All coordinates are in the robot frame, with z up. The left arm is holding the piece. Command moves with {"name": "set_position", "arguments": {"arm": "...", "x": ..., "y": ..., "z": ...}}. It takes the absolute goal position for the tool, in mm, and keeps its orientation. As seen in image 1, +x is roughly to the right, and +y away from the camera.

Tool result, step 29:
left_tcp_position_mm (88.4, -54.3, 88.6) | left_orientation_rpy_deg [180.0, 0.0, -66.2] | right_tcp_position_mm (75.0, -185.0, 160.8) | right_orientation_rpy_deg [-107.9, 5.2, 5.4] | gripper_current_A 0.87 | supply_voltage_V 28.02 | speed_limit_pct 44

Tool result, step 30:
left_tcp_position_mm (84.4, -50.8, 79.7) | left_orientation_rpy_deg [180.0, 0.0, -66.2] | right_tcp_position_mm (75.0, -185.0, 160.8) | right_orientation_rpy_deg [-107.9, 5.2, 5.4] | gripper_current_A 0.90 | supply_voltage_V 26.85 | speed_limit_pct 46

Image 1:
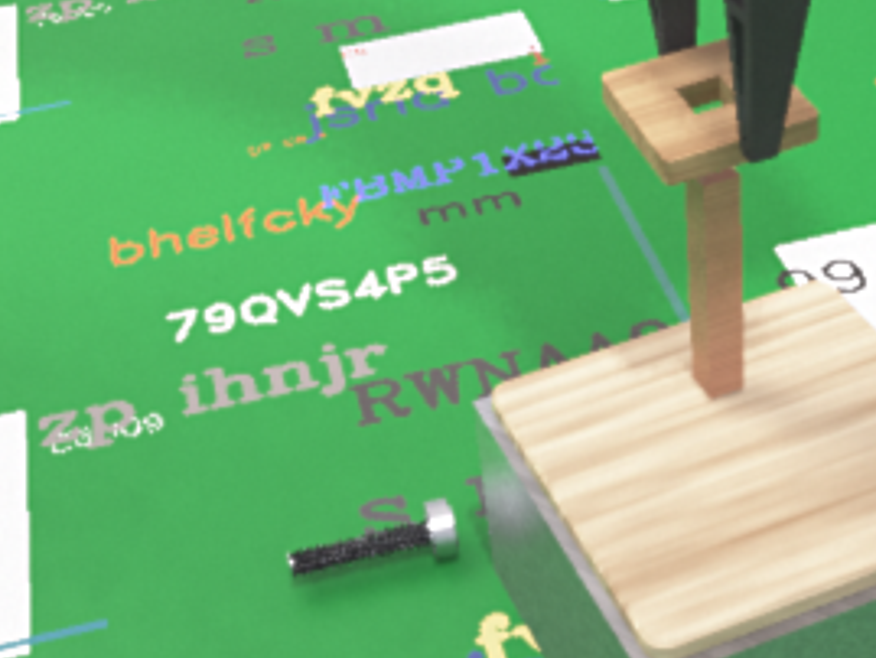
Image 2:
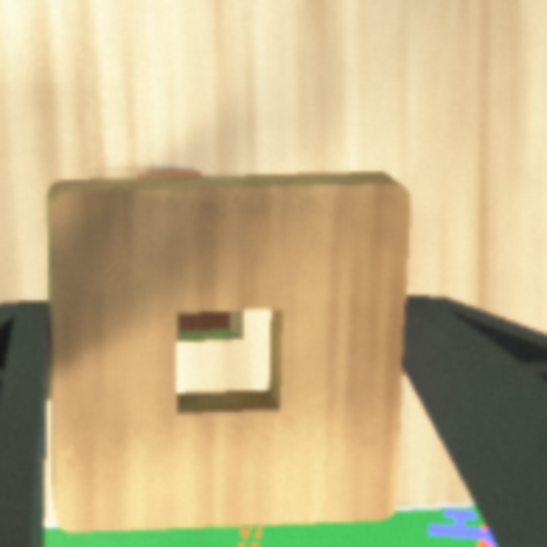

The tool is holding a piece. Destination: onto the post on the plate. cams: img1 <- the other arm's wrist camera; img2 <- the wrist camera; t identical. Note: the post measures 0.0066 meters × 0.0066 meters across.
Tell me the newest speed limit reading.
46%
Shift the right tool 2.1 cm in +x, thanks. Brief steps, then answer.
Now at (75.0, -185.0, 160.8)
Move by (21.0, 0.0, 0.0)
x: 75.0 + 21.0 = 96.0
y: -185.0 + 0.0 = -185.0
z: 160.8 + 0.0 = 160.8
Answer: {"name": "set_position", "arguments": {"arm": "right", "x": 96.0, "y": -185.0, "z": 160.8}}
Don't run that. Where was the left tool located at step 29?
(88.4, -54.3, 88.6)
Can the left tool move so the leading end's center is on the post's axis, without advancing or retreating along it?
{"name": "set_position", "arguments": {"arm": "left", "x": 84.8, "y": -50.1, "z": 79.7}}
